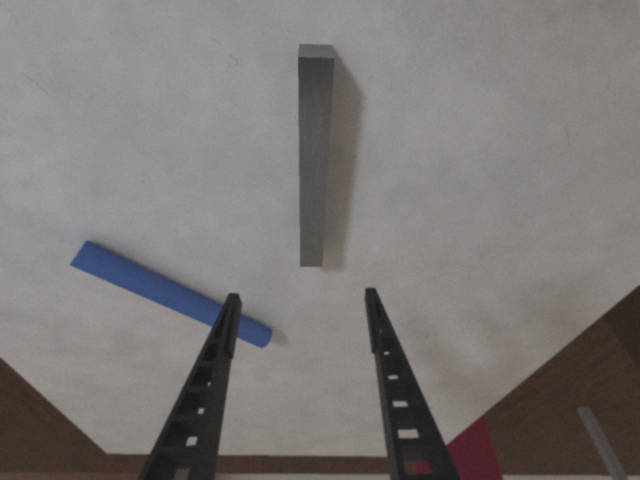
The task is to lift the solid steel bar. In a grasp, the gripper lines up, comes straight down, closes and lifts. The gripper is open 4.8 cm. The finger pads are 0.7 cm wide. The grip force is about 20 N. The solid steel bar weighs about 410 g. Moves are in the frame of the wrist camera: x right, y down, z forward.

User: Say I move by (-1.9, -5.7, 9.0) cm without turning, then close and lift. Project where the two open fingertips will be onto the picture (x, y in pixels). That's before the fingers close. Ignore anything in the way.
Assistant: (242, 186) and (316, 182)

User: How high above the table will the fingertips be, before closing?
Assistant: 1.2 cm

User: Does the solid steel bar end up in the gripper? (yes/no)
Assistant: no

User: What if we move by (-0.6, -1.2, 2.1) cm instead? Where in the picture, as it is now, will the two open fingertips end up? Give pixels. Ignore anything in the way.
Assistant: (237, 264) and (345, 259)

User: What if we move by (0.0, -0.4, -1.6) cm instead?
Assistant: (230, 293) and (370, 287)

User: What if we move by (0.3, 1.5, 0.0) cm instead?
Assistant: (249, 337) and (373, 333)

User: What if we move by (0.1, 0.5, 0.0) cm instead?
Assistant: (243, 312) and (368, 307)

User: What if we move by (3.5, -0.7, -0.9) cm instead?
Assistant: (333, 283) and (466, 277)

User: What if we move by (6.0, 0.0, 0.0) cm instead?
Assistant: (396, 298) and (521, 293)

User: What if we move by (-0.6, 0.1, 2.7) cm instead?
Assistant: (240, 291) and (344, 287)

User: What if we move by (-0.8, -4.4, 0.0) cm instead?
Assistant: (218, 185) and (342, 180)
